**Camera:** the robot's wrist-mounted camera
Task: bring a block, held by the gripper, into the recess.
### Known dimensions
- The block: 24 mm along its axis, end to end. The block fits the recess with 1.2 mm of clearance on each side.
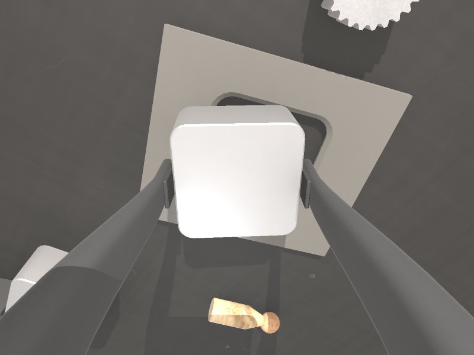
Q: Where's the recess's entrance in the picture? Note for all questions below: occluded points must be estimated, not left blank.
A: [259, 160]
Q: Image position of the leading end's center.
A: [235, 158]
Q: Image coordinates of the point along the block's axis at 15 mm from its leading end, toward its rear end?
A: [236, 174]
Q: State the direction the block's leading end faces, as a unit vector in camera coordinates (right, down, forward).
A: [-0.05, -0.44, 0.89]
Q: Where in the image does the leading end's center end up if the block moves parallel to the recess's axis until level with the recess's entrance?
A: [235, 154]
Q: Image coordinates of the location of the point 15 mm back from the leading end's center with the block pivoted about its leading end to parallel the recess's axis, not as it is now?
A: [234, 177]
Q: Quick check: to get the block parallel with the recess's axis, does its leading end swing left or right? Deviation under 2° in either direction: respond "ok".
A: right
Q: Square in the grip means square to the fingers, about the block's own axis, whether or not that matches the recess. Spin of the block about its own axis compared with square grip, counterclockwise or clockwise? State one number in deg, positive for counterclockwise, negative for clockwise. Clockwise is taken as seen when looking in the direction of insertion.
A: 0
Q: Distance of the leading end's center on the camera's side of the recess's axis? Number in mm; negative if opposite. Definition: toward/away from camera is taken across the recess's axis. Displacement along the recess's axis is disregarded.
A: 3.1
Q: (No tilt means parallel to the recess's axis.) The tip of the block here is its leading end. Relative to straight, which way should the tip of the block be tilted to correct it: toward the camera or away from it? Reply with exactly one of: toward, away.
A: toward
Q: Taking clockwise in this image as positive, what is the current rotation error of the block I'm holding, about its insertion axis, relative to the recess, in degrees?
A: -15°
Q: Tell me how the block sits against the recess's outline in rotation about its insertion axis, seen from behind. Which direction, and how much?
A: Counterclockwise, 15 degrees
